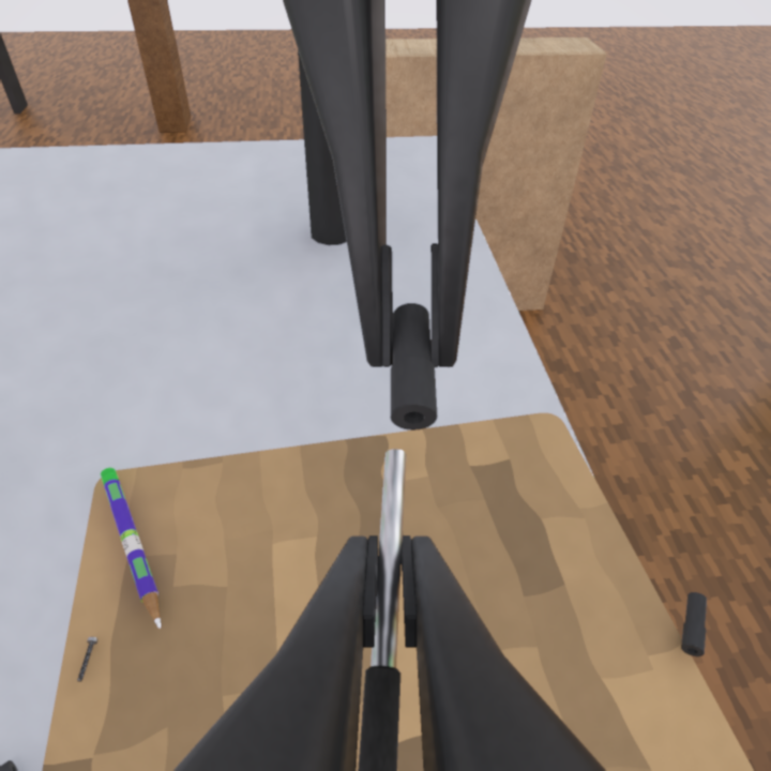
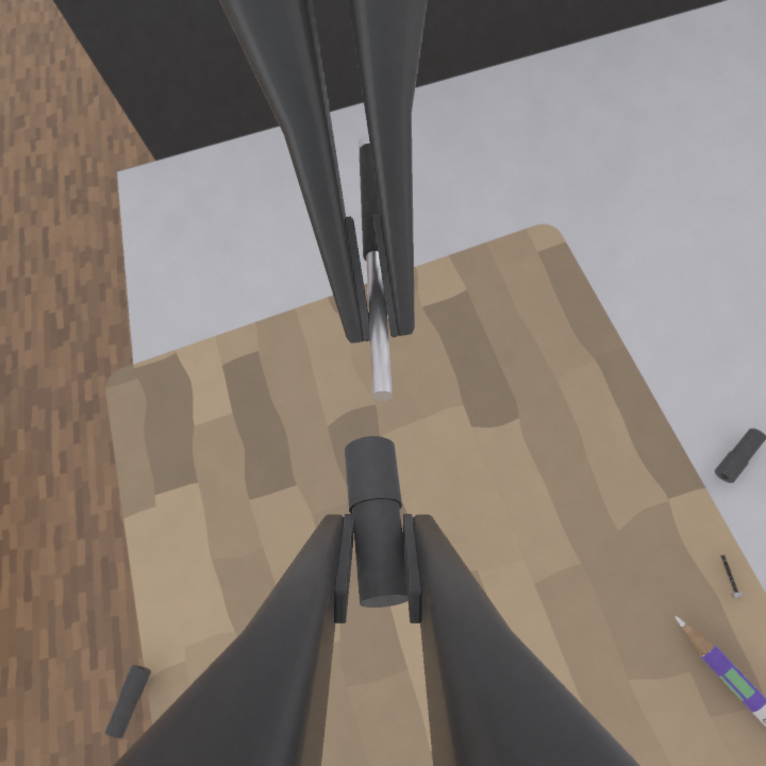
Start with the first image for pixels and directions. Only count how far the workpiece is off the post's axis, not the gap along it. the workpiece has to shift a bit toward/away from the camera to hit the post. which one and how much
toward, 2.5 mm
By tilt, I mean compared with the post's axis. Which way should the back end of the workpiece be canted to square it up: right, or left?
It should be canted right.
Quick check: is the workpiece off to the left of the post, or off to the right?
It's off to the right.
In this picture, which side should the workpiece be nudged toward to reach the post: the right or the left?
It should be nudged toward the left.
